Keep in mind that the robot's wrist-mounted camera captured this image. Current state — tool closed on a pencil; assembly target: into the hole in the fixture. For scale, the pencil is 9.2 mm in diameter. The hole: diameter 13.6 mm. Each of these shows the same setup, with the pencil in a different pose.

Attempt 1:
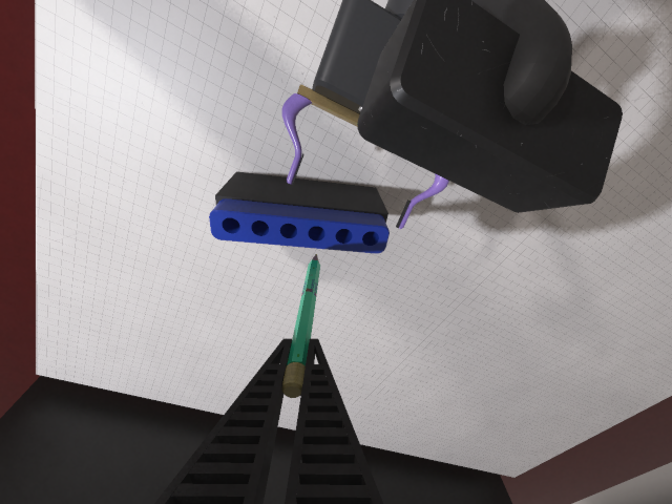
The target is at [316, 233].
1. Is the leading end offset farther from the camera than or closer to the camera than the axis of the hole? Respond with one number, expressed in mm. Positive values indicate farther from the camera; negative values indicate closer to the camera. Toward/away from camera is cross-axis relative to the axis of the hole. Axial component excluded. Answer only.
14.4

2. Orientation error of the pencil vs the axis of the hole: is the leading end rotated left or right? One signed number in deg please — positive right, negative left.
4

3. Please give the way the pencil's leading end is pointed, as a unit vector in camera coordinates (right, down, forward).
[0.01, -0.46, 0.89]

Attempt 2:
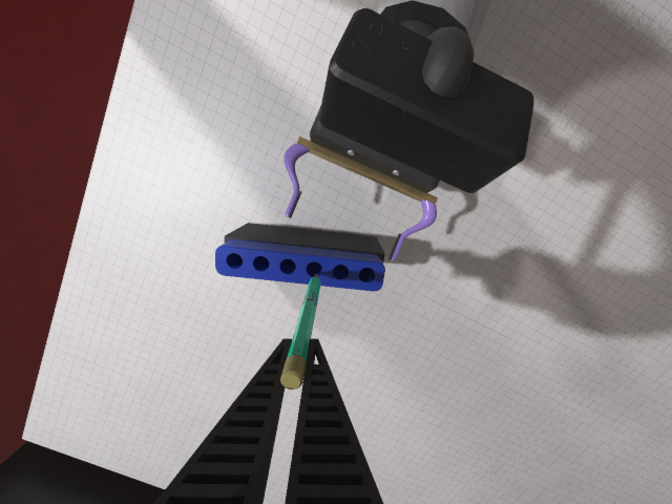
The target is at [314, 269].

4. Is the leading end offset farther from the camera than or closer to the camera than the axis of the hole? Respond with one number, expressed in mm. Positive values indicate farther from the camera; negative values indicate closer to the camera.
2.6

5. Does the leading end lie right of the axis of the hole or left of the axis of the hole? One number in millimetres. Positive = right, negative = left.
3.2

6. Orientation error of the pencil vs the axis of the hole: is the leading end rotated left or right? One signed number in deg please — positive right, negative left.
0

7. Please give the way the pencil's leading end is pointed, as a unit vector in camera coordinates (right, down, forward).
[0.01, -0.28, 0.96]

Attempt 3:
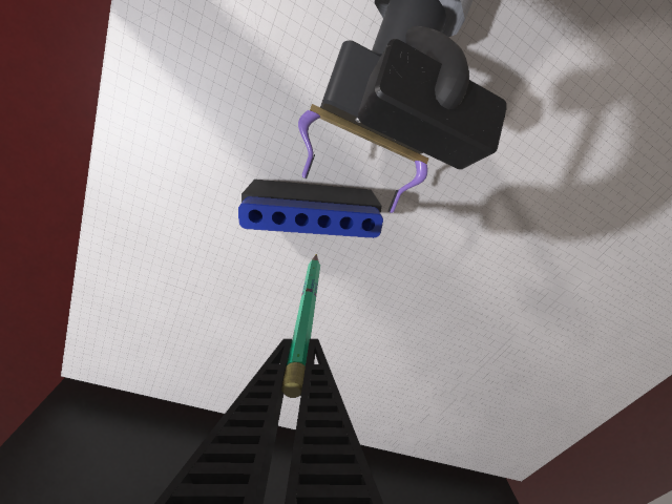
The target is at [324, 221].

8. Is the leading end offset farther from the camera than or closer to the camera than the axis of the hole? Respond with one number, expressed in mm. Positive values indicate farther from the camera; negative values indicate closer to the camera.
4.9

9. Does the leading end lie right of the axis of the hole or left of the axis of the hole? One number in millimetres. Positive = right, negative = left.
-8.0

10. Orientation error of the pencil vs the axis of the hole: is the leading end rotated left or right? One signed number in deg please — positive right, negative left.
5

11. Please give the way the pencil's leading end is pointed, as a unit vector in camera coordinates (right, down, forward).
[0.01, -0.46, 0.89]
